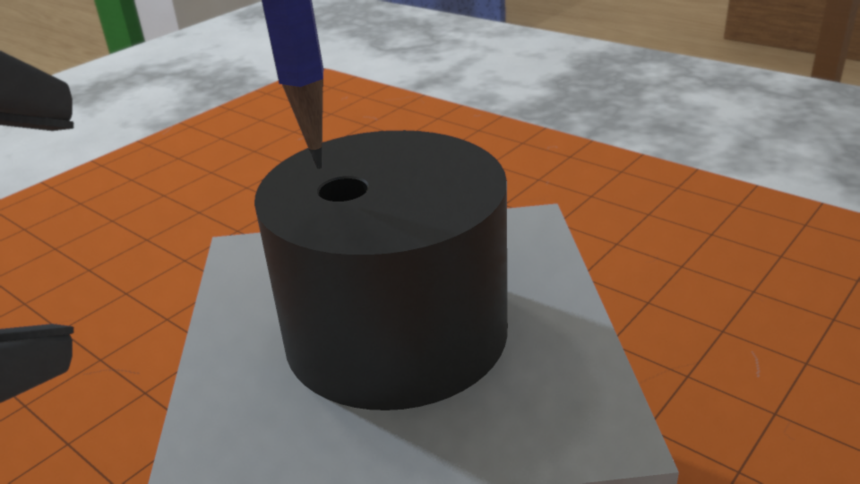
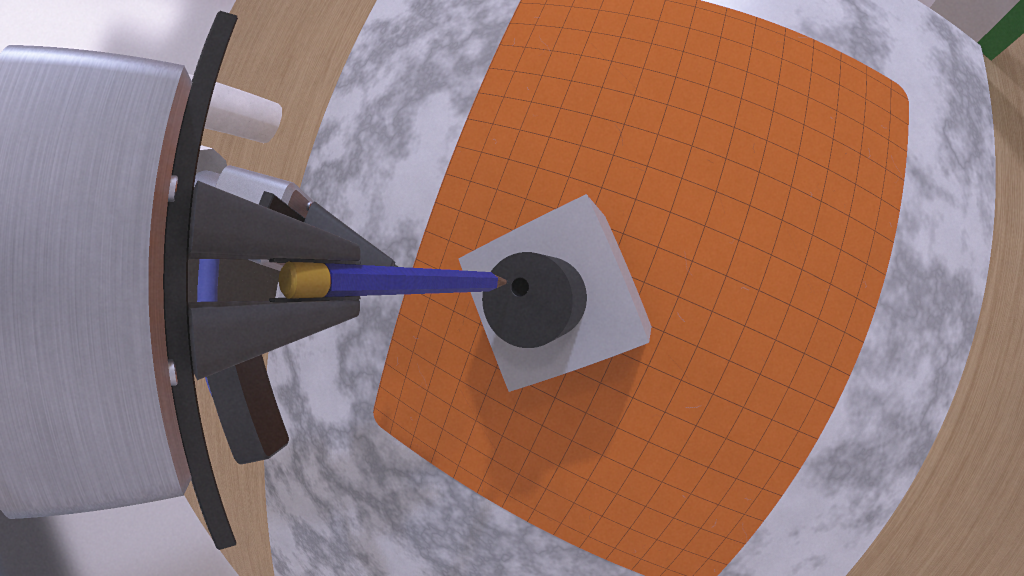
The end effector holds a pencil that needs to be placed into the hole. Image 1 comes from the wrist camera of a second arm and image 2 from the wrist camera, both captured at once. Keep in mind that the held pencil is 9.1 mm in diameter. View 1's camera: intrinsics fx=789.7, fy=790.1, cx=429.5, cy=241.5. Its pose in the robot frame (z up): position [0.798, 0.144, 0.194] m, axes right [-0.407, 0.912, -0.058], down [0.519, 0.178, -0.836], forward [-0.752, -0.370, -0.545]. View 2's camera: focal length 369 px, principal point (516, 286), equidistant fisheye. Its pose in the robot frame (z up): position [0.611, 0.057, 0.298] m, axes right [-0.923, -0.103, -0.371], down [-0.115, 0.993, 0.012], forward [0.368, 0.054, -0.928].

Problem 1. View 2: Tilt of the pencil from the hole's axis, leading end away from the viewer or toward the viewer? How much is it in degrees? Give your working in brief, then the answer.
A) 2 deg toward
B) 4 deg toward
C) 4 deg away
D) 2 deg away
If it were straight, the pencil would be seen about 23° from end-on
It's seen about 27° from end-on
Its rear end leans 27 - 23 = 4° away from the viewer, so its leading end points toward the viewer
Answer: B
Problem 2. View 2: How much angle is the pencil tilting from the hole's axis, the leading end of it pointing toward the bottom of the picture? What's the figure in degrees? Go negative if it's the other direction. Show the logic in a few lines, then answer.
Leading end at (508, 281)
50 mm back along its center line: (451, 281)
If it were straight, that would be at (458, 282)
The difference has a component of 0.8 px toward the top of the picture
At about 2.55 px/mm, that's 0.8 / 2.55 = 0.3 mm
Its rear end leans asin(0.3 / 50) = 0° that way
Answer: 0
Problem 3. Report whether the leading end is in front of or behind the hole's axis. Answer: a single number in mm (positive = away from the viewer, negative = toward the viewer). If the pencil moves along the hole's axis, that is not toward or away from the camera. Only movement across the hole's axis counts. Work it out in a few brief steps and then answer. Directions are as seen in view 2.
View 2: leading end at (508, 281), hole at (519, 287)
View 1: leading end at (319, 167), hole at (343, 188)
Let g be the gap along the axis, d the offset away from view 2's camera, and s the offset downward in view 2
s ≈ -2.8 mm
In view 2 it looks 5.6 mm out along the axis: 0.36 g + 0.93 d + 0.02 s = 5.6
In view 1 it looks 4.6 mm out along the axis: 0.88 g - 0.43 d - 0.21 s = 4.6
Solving: g = 6.3 mm, d = 3.6 mm
Answer: 3.6
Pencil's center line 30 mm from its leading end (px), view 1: (290, 17)
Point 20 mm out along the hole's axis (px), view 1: (330, 95)
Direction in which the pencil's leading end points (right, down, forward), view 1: [0.08, 0.80, 0.59]
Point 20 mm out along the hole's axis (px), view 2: (504, 287)
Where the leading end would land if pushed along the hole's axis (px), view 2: (513, 281)
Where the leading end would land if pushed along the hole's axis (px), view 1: (323, 196)
